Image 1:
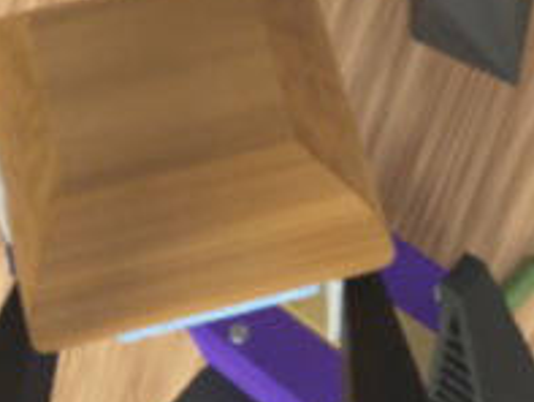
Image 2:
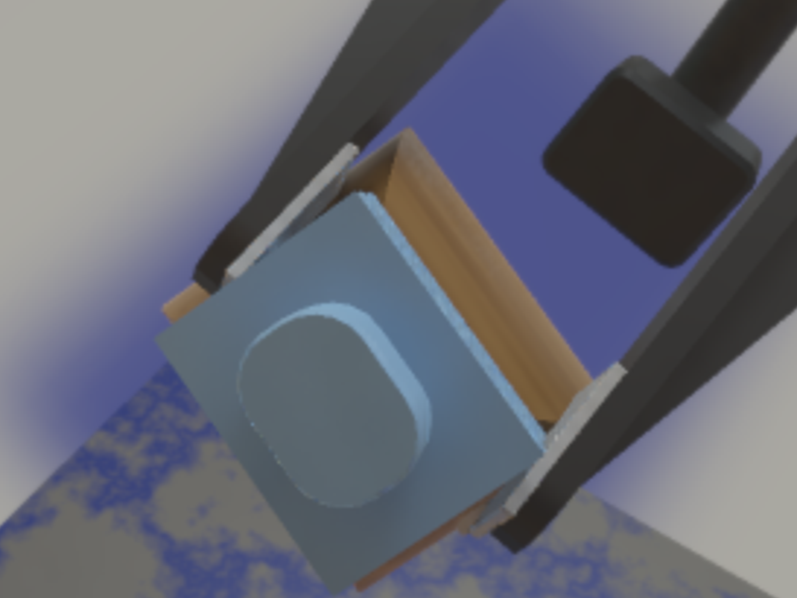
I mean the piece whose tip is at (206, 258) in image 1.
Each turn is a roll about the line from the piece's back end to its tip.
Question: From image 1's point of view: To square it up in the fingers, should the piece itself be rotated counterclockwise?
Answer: no
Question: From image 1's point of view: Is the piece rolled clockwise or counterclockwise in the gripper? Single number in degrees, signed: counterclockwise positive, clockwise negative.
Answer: 15
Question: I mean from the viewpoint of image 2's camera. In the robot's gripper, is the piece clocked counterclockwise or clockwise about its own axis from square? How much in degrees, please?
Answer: clockwise, 15°
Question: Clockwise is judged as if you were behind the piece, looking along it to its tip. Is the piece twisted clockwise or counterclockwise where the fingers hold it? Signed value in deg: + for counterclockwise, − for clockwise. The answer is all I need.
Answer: 15
